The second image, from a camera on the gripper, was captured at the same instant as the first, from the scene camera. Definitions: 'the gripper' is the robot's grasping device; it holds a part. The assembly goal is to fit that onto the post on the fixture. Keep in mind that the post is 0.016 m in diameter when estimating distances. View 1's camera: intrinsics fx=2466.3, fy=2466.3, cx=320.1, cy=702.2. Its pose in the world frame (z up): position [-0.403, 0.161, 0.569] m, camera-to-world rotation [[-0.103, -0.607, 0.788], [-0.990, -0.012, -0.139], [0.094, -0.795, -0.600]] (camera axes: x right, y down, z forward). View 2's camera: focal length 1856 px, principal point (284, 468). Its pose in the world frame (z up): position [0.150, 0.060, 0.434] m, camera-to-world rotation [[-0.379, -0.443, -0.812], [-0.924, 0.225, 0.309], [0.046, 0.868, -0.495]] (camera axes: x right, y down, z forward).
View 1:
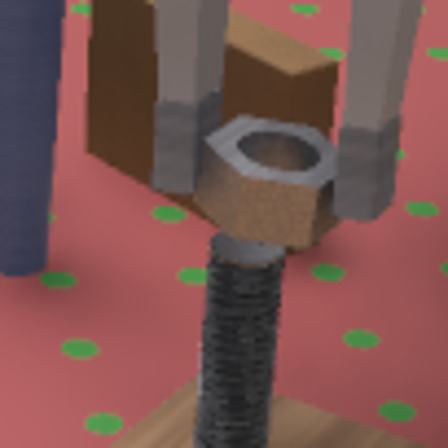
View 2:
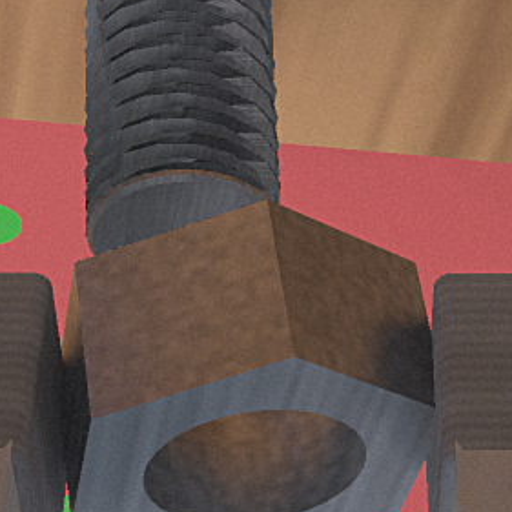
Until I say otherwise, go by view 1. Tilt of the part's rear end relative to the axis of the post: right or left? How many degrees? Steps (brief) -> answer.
Leading end at (267, 213)
10 mm back along its center line: (276, 167)
If it were straight, that would be at (271, 166)
The difference has a component of 4.7 px right
At about 5.13 px/mm, that's 4.7 / 5.13 = 0.9 mm
Its rear end leans asin(0.9 / 10) = 5° that way, so its leading end points left
Answer: right, 5°

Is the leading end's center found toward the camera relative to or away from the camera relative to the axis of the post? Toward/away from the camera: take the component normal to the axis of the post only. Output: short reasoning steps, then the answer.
View 1: leading end at (267, 213), post at (247, 244)
View 2: leading end at (231, 317), post at (184, 239)
Let g be the gap along the axis, d the offset away from view 1's camera, and s the offset to the right in view 1
s ≈ 3.4 mm
In view 1 it looks 6.3 mm out along the axis: 0.89 g + 0.45 d = 6.3
In view 2 it looks 6.0 mm out along the axis: 0.8 g - 0.57 d - 0.18 s = 6.0
Solving: g = 7.6 mm, d = -1.0 mm
Answer: toward

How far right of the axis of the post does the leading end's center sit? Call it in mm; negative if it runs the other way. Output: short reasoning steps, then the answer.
Leading end at (267, 213), post at (247, 244)
Gap along the axis ≈ 7.5 mm
Pushed straight on, it lands at (264, 247)
Its miss has a component of 16.8 px right
Scale that way ≈ 5.02 px/mm
Offset = 16.8 / 5.02 = 3.3 mm
Answer: +3.3

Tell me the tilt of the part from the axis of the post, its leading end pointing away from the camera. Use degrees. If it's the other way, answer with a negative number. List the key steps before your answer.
If it were straight, the part would be seen about 64° from end-on
It's seen about 63° from end-on
Its rear end leans 64 - 63 = 1° toward the camera, so its leading end points away from the camera
Answer: +1

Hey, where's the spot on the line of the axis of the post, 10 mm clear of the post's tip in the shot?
(251, 198)

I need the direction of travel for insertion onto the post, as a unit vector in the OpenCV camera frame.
[-0.09, 0.79, 0.60]

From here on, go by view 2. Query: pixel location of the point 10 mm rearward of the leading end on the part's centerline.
(248, 428)

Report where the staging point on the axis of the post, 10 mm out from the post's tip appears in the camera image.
(186, 346)

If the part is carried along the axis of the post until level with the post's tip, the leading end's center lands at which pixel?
(228, 238)
